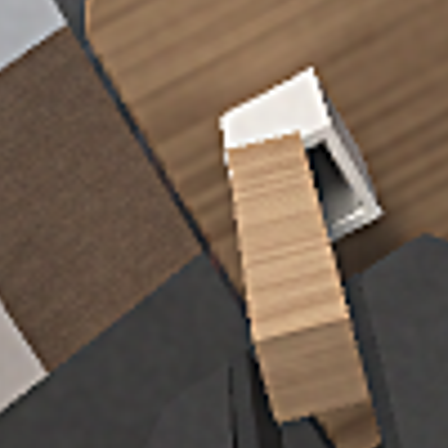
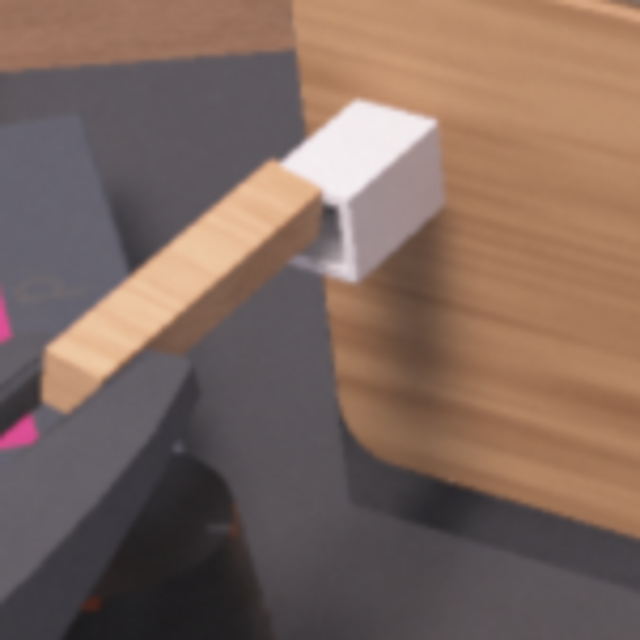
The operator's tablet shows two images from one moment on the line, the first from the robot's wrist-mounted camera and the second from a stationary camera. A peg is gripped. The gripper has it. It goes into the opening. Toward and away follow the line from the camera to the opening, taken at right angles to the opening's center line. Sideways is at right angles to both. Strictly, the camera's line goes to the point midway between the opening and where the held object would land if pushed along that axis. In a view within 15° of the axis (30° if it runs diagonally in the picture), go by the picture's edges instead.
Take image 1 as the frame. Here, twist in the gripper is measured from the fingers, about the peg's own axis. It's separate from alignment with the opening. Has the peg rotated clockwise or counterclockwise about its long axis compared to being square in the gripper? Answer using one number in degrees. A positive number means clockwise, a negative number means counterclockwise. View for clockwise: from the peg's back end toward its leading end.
+21.9

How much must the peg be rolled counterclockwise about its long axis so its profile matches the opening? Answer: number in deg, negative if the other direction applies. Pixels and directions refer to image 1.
+14.5

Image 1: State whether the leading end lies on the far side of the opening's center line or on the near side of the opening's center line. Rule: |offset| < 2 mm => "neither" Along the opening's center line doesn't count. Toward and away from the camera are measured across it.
Near side
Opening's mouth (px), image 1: (306, 196)
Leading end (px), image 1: (272, 173)
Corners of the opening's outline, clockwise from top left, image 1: (249, 181), (324, 142), (363, 209), (289, 248)
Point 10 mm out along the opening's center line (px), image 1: (314, 229)
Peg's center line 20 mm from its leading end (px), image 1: (286, 242)
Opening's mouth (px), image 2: (311, 230)
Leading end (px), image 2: (294, 198)
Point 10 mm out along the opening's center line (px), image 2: (268, 267)
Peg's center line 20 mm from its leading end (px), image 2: (205, 274)
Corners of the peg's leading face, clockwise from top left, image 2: (271, 159), (324, 187), (317, 236), (265, 209)
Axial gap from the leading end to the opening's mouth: 0 mm
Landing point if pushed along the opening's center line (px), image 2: (295, 197)
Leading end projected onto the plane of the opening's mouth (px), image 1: (272, 173)

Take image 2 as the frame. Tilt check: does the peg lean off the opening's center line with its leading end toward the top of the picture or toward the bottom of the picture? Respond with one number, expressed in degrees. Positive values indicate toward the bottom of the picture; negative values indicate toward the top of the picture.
0.0
